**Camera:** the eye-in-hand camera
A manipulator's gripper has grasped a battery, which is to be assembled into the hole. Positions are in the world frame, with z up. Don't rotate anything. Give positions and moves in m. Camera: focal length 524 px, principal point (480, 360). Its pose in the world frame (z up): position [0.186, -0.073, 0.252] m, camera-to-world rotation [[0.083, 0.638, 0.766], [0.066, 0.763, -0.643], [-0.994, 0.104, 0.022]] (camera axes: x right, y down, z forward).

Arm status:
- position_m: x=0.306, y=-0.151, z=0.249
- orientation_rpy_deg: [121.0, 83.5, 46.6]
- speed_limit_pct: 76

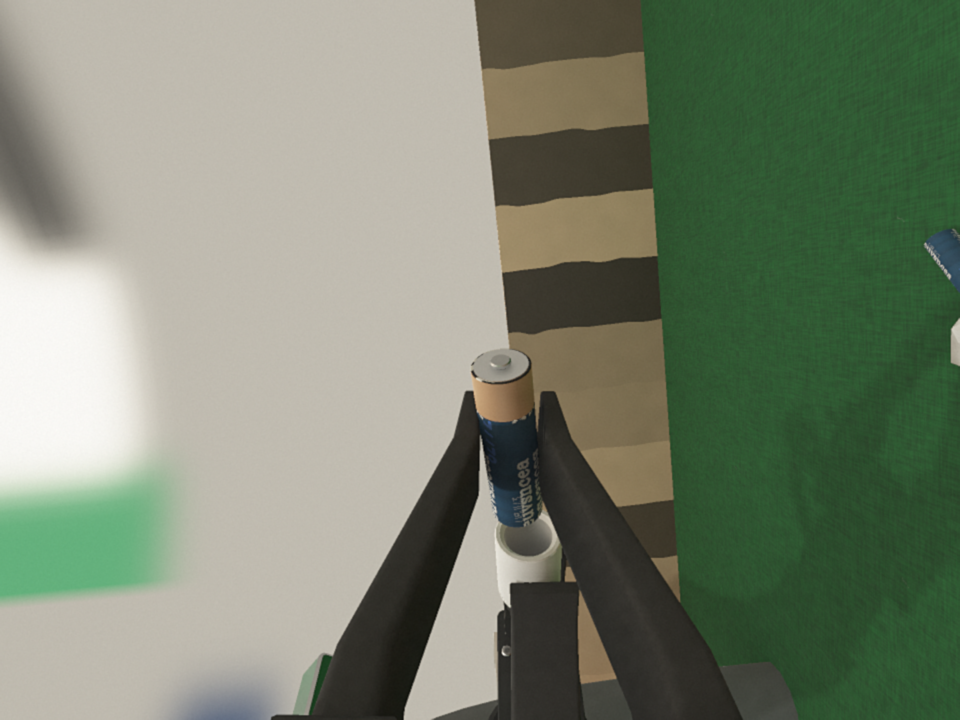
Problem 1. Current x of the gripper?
0.306 m

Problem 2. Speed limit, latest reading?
76%
